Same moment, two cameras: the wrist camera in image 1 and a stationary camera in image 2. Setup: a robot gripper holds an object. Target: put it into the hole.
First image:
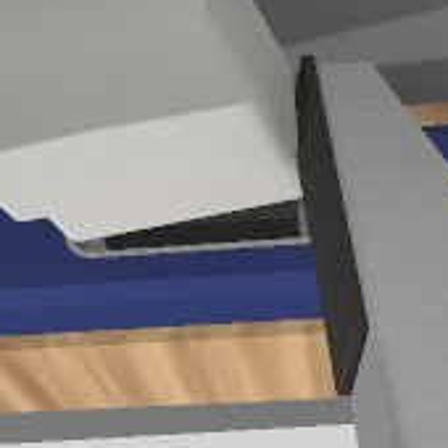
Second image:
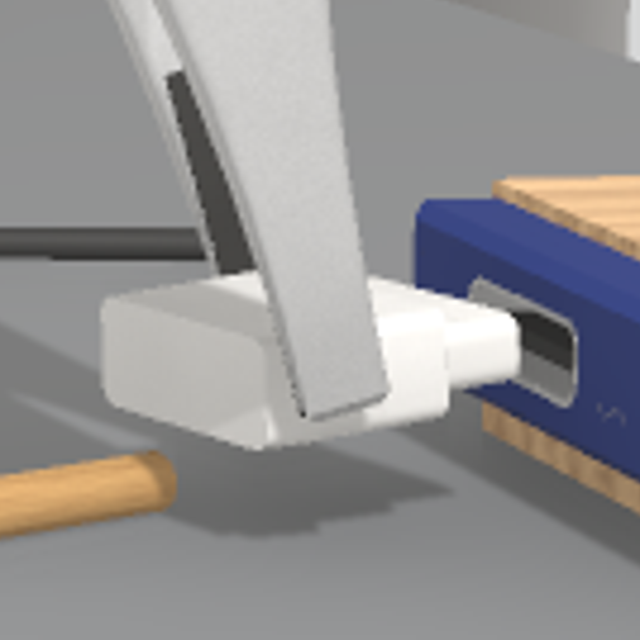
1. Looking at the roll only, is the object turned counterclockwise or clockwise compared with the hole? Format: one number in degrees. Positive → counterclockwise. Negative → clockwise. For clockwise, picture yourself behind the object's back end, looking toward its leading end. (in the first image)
0

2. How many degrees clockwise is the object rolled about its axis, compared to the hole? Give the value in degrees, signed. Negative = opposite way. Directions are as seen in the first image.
0

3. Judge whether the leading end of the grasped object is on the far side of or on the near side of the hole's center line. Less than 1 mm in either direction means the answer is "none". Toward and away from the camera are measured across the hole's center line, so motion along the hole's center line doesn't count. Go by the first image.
Near side

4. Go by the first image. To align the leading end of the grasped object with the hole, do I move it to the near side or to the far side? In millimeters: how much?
1.9 mm to the far side

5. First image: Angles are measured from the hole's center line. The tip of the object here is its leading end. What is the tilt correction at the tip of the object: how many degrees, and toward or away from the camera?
7° away from the camera

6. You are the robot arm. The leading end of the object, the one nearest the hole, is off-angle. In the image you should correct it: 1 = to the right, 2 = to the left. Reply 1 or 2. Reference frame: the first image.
2

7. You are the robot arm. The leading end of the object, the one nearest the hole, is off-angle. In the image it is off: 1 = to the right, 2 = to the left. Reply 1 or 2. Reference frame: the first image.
1

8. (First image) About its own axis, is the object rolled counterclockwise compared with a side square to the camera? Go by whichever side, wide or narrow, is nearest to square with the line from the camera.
No
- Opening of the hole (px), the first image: (196, 212)
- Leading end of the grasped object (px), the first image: (185, 190)
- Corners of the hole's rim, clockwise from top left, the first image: (71, 190), (323, 170), (329, 235), (70, 253)
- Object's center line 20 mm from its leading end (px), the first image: (107, 95)
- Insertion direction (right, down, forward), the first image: [0.19, 0.46, 0.87]
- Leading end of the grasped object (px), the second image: (440, 326)
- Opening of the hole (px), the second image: (521, 341)
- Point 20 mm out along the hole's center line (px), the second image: (355, 347)
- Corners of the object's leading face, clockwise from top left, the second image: (361, 272), (520, 315), (521, 382), (362, 338)
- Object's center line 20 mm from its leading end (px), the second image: (293, 353)
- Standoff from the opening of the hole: 10.0 mm
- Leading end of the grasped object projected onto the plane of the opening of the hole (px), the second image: (522, 324)
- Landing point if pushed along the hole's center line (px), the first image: (196, 227)
